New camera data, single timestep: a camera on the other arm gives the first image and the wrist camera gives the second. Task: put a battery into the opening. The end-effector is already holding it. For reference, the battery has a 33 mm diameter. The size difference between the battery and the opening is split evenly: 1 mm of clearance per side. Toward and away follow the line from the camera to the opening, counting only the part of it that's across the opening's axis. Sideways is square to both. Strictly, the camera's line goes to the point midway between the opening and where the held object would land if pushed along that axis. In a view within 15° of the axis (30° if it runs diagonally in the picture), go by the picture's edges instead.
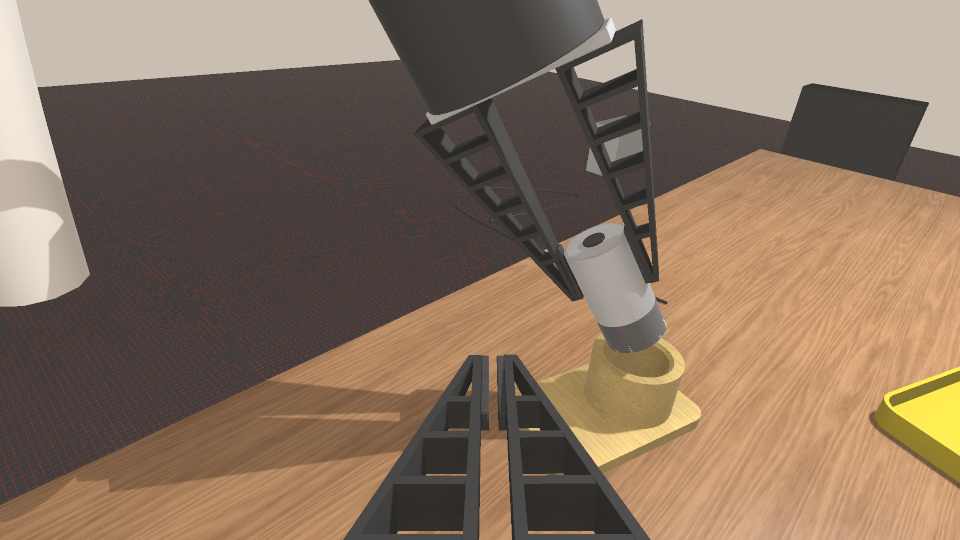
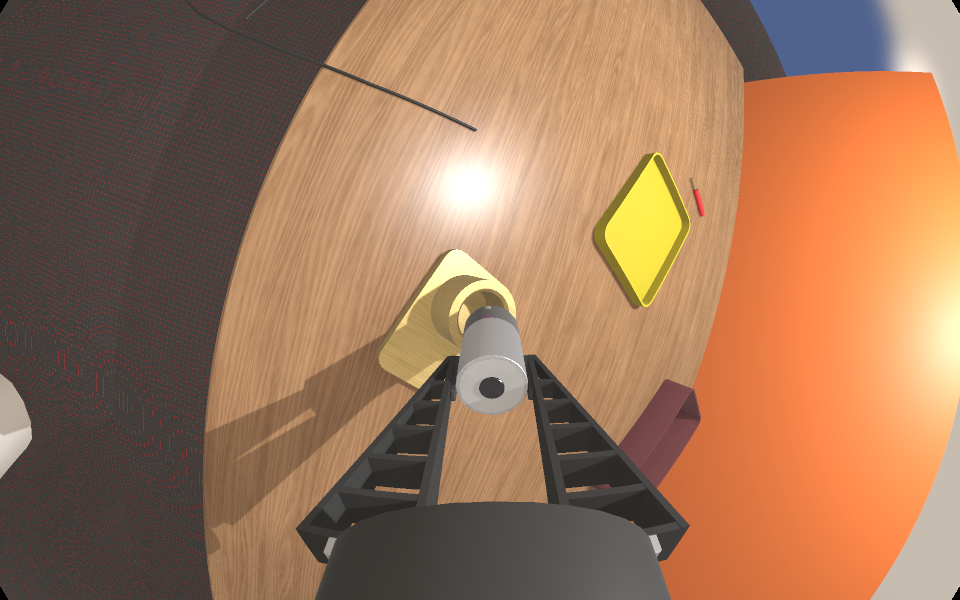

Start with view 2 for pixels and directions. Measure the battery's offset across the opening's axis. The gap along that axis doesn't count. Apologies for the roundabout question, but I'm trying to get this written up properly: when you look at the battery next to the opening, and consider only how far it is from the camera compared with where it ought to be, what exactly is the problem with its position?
It's too close to the camera

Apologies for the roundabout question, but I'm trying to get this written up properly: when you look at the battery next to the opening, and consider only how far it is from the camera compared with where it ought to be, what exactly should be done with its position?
Move it farther from the camera

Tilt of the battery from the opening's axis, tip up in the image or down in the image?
Up

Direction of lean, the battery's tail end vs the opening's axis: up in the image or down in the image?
Down

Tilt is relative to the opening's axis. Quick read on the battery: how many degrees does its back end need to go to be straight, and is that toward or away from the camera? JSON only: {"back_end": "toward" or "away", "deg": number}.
{"back_end": "away", "deg": 23}

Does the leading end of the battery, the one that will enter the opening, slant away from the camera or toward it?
away
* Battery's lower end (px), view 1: (636, 332)
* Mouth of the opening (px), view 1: (638, 354)
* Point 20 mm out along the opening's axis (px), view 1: (645, 325)
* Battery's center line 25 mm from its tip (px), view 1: (619, 296)
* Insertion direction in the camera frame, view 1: [-0.07, 0.88, 0.48]
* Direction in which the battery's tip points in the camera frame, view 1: [0.46, 0.80, 0.39]
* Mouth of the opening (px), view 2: (484, 318)
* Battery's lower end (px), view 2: (491, 330)
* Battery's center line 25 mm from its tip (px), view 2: (491, 350)
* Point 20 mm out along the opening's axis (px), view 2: (500, 325)
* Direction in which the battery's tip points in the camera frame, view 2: [0.02, -0.34, 0.94]
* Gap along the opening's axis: 16 mm
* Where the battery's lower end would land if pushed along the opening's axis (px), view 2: (478, 324)
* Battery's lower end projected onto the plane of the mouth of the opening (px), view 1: (630, 356)
